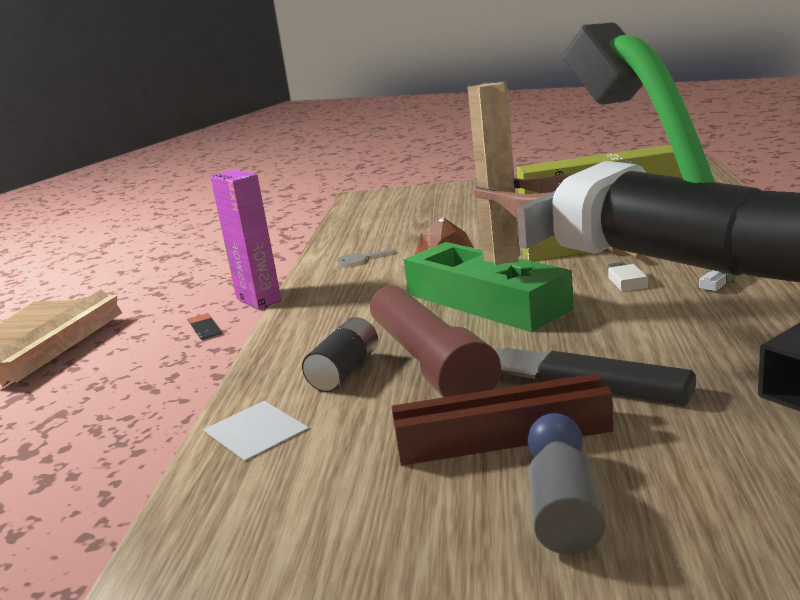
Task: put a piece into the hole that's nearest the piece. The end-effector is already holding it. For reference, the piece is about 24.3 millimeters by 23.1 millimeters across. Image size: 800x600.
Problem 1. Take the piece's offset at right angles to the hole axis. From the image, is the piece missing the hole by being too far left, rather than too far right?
Yes
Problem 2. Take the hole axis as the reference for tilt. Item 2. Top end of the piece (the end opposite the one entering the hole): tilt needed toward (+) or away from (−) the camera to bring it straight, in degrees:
3°
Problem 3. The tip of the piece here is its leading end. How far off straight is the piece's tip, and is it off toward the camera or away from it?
3°, toward the camera
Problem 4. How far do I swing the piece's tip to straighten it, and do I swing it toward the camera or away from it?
3°, away from the camera
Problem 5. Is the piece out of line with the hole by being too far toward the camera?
Yes
